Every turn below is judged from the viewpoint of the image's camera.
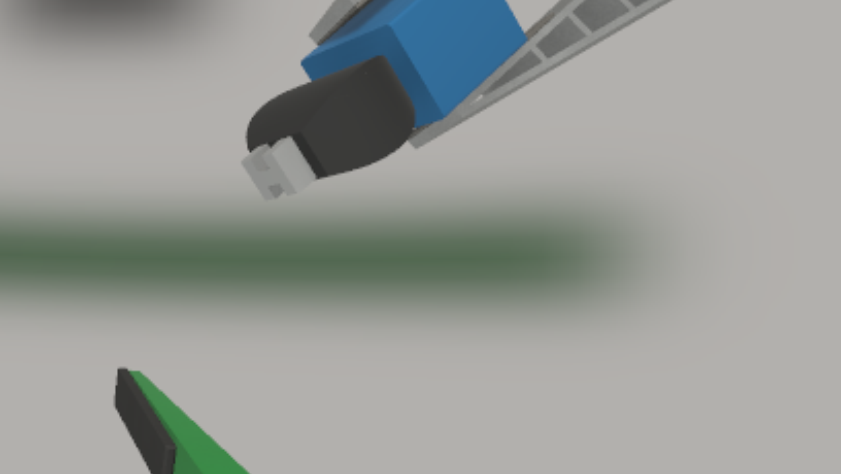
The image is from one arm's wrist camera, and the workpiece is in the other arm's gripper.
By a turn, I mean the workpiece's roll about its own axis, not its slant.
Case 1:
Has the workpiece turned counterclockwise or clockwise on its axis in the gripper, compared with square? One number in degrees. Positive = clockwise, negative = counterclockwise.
16

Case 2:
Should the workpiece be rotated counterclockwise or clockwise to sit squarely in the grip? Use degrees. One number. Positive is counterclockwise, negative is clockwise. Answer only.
16
